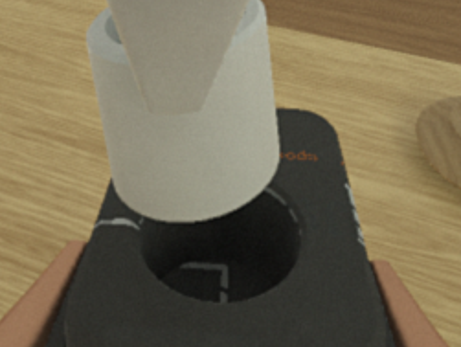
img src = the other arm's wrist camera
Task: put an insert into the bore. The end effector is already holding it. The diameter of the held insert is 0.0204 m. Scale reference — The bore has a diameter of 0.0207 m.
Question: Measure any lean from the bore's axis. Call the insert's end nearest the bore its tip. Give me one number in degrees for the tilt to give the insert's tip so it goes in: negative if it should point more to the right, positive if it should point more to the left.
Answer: +8.5°

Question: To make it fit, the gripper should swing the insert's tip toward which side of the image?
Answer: Left

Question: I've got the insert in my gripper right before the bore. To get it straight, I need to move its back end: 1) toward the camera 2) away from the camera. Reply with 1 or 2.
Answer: 2

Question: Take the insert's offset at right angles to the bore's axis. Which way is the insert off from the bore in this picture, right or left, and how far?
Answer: Left, 3.3 mm

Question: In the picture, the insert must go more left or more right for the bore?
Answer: More right

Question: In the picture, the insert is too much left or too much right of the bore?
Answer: Too much left
